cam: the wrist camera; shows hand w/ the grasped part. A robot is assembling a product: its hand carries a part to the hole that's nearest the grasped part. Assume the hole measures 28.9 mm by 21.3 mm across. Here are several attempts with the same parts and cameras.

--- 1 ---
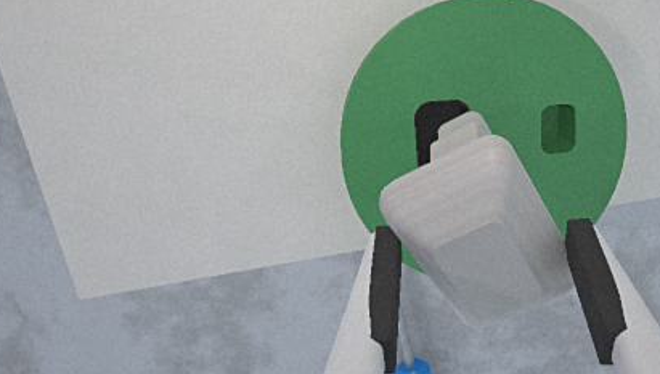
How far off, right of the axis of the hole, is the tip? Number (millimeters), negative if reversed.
8
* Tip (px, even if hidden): [471, 143]
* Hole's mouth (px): [444, 138]
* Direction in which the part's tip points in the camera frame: [-0.04, -0.55, 0.83]

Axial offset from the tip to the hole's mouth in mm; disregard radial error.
Unclear from nearly end-on: roughly 7 to 31 mm. A side view would help.

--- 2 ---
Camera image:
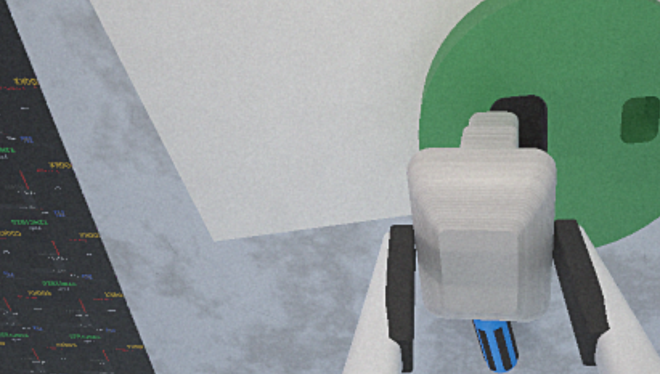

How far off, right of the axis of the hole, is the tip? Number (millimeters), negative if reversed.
-10
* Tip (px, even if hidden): [494, 141]
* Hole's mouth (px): [519, 130]
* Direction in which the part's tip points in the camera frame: [0.12, -0.57, 0.82]
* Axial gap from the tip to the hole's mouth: 16 mm

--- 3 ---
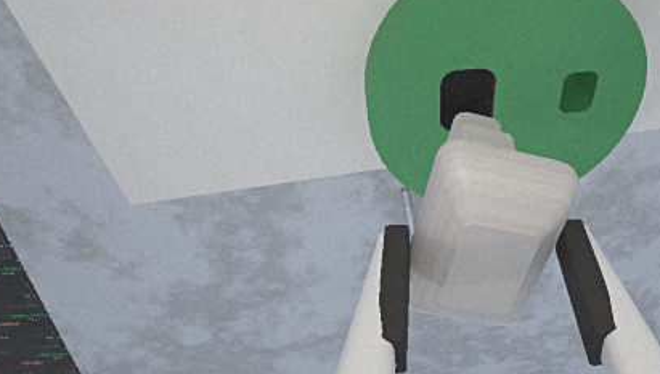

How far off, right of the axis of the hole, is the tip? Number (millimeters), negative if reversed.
-4
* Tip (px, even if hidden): [470, 143]
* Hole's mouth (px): [467, 101]
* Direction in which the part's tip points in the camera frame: [-0.04, -0.55, 0.83]
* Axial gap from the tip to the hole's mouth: 28 mm

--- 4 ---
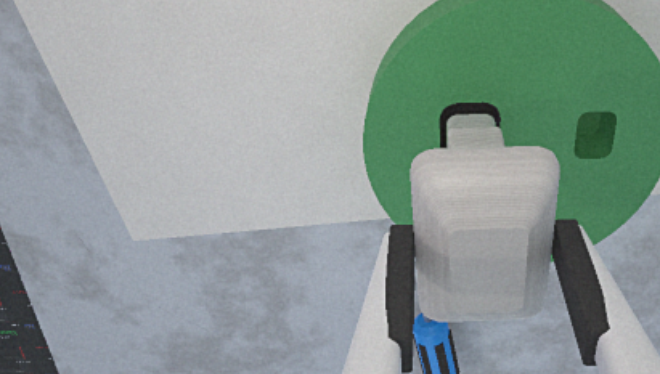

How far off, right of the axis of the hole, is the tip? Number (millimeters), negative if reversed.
0
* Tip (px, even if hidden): [470, 143]
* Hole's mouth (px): [470, 139]
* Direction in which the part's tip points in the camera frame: [-0.04, -0.55, 0.83]
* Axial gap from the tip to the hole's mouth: 3 mm

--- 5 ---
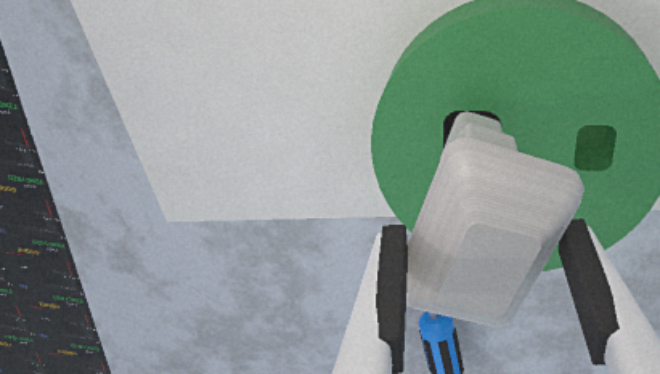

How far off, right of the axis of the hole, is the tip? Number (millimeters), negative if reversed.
-1
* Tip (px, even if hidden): [470, 143]
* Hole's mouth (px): [472, 145]
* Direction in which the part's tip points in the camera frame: [-0.04, -0.55, 0.83]
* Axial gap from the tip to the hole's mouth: 10 mm

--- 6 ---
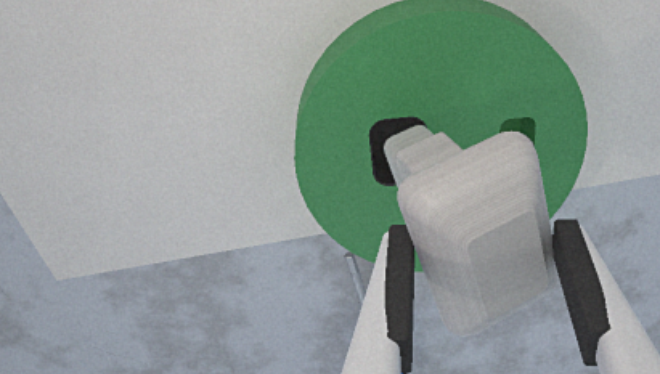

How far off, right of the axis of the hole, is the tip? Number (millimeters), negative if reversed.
4
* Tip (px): [411, 159]
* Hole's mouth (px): [399, 152]
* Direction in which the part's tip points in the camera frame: [-0.42, -0.45, 0.79]
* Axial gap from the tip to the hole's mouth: 14 mm

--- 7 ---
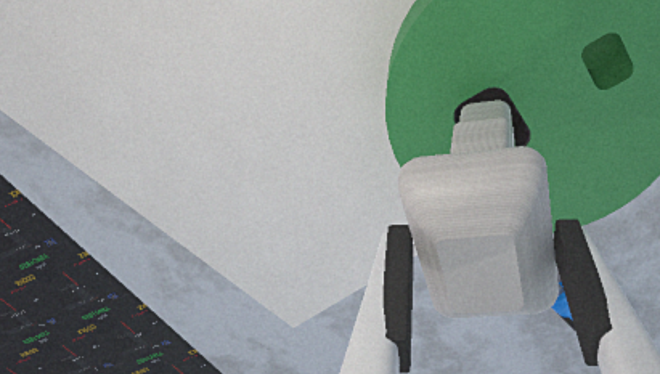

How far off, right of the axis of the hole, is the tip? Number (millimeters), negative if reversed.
-2
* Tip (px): [488, 130]
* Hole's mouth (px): [492, 126]
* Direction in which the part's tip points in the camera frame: [0.08, -0.63, 0.77]
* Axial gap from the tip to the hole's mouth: 8 mm

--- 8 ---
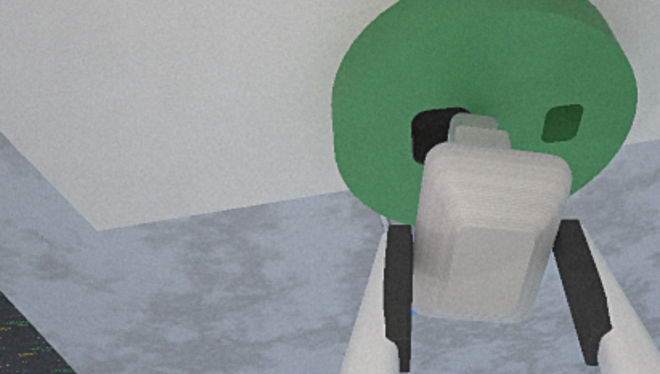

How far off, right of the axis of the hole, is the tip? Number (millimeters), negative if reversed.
10
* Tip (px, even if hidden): [470, 143]
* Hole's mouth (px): [441, 137]
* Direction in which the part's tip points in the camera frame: [-0.04, -0.55, 0.83]
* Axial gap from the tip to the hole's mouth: 6 mm
